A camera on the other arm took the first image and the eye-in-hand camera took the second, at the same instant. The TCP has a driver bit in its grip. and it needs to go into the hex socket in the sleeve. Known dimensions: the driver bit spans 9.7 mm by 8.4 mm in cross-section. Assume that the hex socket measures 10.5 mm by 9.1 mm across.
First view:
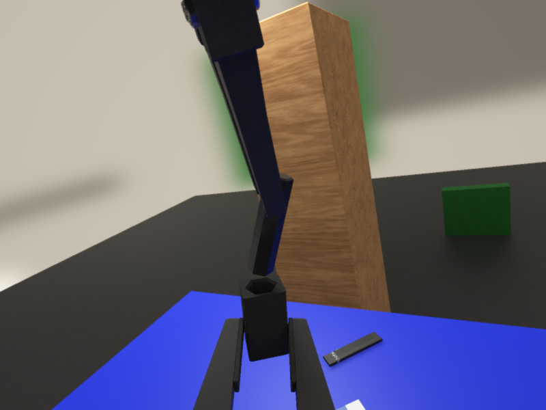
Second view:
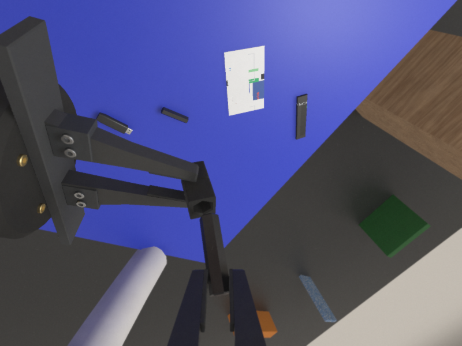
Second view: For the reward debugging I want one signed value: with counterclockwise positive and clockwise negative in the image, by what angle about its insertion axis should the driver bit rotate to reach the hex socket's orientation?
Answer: 14°
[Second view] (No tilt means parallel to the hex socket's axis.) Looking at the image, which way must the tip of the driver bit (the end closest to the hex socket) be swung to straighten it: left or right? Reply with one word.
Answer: left
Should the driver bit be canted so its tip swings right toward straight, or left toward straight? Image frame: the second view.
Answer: Left
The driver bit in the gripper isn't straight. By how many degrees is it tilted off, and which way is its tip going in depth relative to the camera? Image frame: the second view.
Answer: 13°, tip toward the camera
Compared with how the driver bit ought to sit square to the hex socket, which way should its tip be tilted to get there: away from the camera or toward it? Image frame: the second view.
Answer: Away from the camera
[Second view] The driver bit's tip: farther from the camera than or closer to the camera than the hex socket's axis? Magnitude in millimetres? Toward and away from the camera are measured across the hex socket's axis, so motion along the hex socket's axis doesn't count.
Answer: 0 mm
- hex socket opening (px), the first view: (261, 285)
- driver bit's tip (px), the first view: (259, 270)
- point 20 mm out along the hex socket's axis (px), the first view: (257, 234)
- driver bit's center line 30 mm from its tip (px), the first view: (276, 192)
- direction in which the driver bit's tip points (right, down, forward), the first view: [-0.20, 0.93, 0.31]
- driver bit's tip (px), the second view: (208, 216)
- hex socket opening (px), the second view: (202, 208)
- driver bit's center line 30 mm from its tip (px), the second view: (218, 280)
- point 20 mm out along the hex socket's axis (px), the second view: (212, 243)
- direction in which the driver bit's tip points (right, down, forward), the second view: [-0.18, -0.87, 0.47]
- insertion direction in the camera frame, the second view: [-0.29, -0.71, 0.64]
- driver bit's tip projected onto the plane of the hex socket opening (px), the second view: (206, 207)
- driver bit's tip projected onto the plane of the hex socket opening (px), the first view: (260, 283)
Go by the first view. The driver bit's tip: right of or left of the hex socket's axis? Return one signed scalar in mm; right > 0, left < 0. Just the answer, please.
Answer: 0
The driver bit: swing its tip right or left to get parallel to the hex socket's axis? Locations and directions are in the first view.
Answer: right
